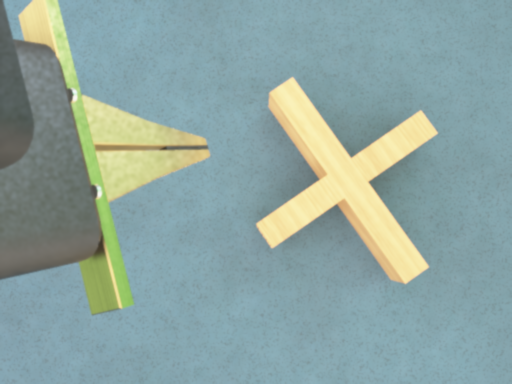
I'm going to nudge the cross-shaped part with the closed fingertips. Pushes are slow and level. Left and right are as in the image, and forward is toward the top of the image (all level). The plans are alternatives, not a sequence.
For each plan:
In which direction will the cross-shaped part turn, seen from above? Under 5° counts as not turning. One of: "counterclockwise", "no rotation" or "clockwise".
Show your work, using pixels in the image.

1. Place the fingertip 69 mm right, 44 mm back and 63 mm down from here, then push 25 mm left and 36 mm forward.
Center of mass: (343, 181)
Path: (335, 244) to (291, 181)
Looking along the push, its line passes 26 mm left of the center of mass.
Pushing on the left turns it clockwise.
Answer: clockwise

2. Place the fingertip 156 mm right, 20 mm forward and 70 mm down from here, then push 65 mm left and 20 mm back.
Center of mass: (343, 181)
Path: (477, 138) to (369, 171)
Looking along the push, its line passes 1 mm right of the center of mass.
The fingertip meets that side 73° from head-on, so it slides along it, and the force ends up right of the center of mass.
That turns it counterclockwise.
Answer: counterclockwise

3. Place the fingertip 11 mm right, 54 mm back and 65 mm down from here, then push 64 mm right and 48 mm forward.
Center of mass: (343, 181)
Path: (234, 263) to (343, 181)
The line of the push goes through the center of mass.
That leaves almost no lever to turn it.
Answer: no rotation
